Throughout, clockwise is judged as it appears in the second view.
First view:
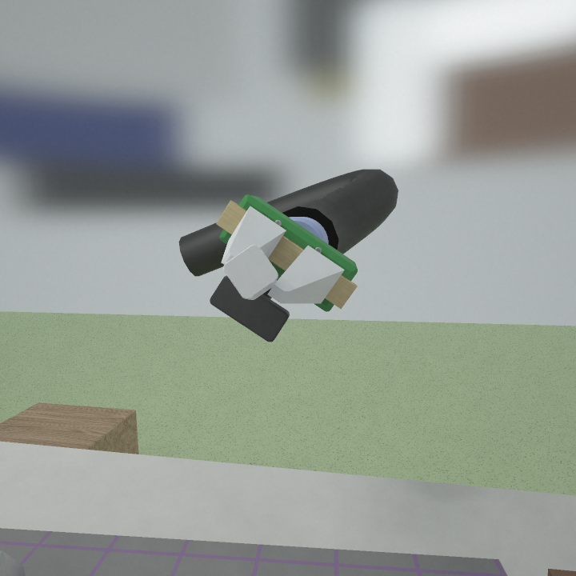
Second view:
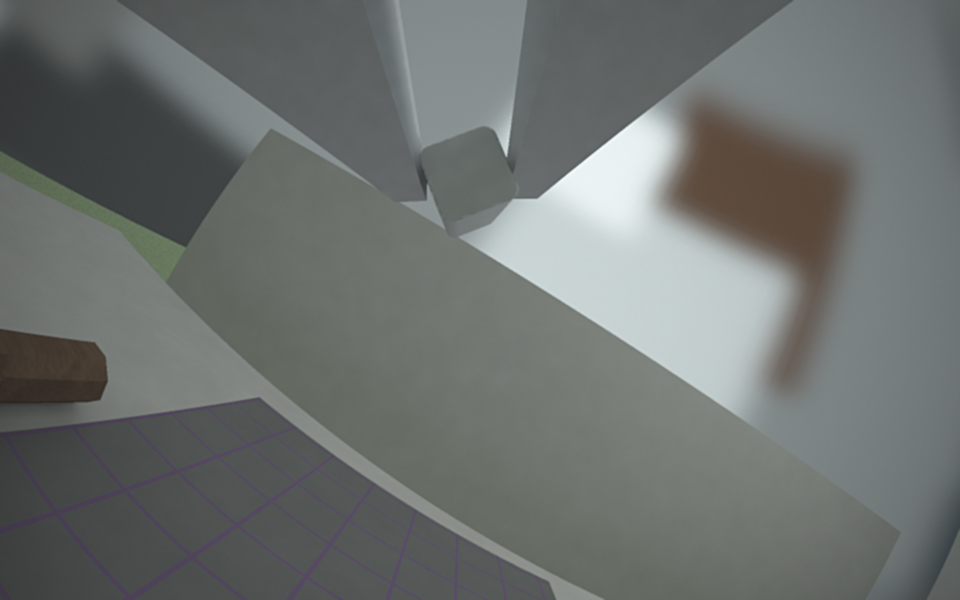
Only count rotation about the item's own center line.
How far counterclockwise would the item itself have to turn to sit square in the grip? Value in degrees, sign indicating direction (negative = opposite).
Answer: -21
